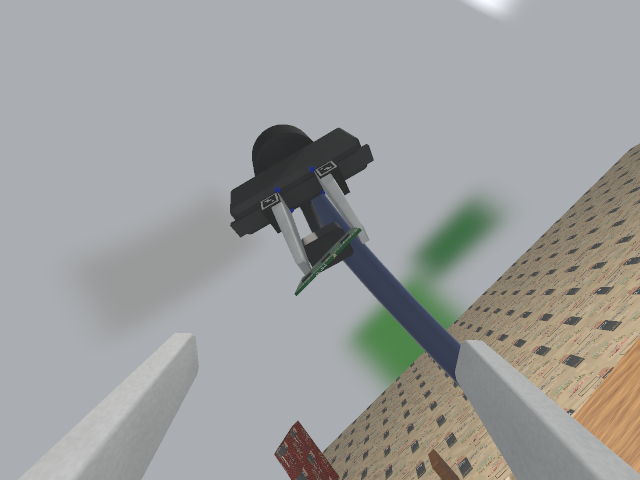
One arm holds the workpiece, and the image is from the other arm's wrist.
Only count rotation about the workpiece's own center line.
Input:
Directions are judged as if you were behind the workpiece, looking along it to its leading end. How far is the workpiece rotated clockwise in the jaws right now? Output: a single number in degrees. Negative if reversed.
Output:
16
